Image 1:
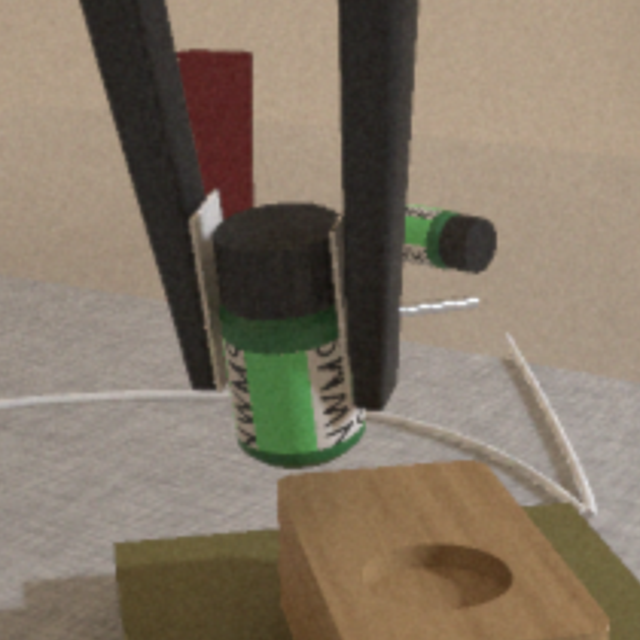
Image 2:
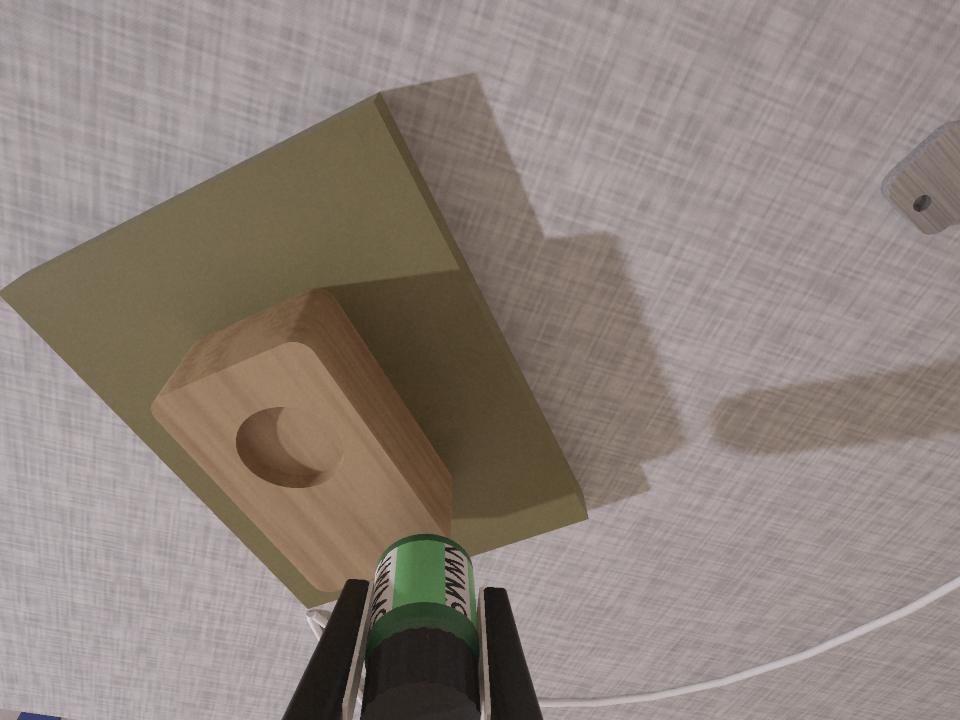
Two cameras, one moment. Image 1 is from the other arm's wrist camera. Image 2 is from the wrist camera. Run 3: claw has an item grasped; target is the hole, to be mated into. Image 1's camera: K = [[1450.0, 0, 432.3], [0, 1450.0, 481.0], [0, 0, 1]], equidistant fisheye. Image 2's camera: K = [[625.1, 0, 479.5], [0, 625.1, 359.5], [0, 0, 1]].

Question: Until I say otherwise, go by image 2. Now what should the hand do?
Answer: Swing the item's back end 11° further from the camera, pivoting on its leading end. Move the item 35.1 mm to the left and 21.2 mm nearer to the camera. Then guide it straight in.

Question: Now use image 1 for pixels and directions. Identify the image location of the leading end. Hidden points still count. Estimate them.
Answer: [302, 441]

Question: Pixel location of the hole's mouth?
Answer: [437, 575]

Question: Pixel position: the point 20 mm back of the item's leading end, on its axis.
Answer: [290, 339]

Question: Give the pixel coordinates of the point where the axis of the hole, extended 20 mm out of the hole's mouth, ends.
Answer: [439, 456]

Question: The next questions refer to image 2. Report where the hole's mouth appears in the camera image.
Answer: [290, 449]

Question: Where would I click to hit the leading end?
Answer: [424, 567]

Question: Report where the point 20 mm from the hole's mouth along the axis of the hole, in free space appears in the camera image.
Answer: [266, 516]

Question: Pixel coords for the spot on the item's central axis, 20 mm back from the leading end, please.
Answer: [423, 633]

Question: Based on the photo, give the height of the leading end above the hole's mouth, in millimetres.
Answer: 9.5 mm

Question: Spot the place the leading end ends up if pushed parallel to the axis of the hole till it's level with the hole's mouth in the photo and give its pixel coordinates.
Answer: [427, 536]

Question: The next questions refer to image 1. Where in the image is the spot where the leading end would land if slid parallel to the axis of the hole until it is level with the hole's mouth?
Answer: [303, 490]

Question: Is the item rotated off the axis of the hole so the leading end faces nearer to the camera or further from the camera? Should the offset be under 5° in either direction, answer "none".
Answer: further

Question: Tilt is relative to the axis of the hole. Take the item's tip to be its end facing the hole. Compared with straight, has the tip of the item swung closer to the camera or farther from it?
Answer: farther
